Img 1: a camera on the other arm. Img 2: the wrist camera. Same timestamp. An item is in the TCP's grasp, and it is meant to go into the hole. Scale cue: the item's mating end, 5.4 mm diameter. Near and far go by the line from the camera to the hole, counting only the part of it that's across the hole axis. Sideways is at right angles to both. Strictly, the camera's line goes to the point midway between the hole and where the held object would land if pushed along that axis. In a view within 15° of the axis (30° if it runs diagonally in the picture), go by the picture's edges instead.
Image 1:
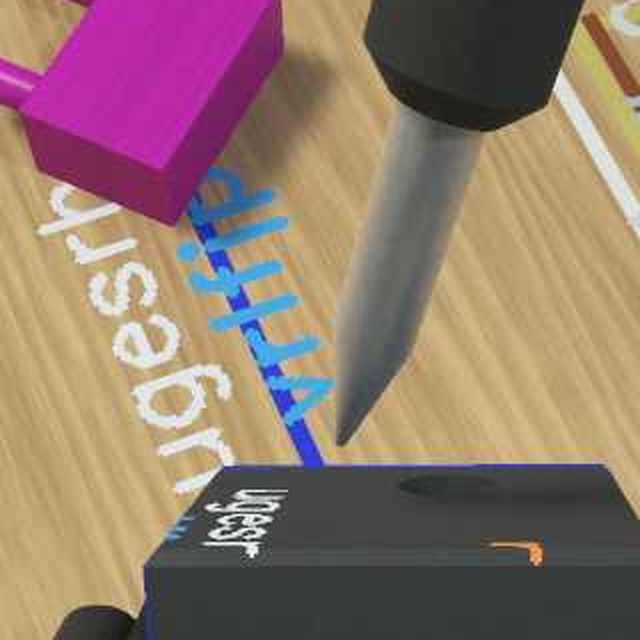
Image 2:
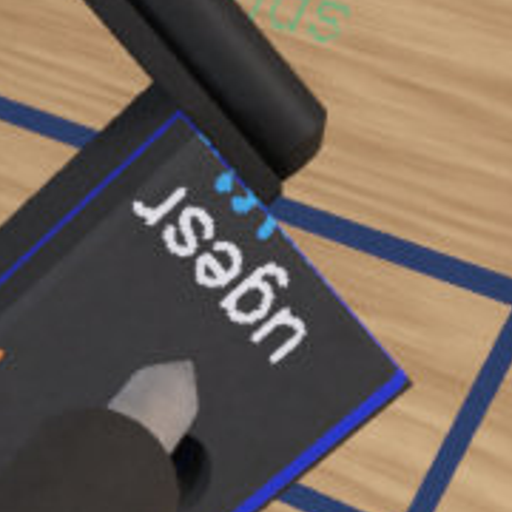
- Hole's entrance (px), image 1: [449, 485]
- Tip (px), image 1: [339, 443]
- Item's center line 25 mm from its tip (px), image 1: [460, 56]
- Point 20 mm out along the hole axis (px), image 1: [449, 193]
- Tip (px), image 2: [187, 365]
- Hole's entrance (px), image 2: [165, 474]
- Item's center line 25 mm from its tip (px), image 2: [93, 490]
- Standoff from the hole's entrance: 5 mm
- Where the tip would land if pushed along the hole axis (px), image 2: [174, 344]
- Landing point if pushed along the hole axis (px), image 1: [341, 510]
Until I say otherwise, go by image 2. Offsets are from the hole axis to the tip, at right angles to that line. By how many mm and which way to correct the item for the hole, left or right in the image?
5 mm left
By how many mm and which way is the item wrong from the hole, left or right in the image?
5 mm right
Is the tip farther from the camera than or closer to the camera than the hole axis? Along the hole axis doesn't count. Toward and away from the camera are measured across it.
Closer
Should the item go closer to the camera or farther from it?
Farther
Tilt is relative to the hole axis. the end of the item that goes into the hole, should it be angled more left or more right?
left
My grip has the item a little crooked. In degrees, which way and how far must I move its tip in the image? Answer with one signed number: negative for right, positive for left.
21.8°
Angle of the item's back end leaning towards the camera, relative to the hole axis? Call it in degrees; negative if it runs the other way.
14.7
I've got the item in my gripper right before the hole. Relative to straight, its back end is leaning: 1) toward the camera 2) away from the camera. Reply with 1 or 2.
1
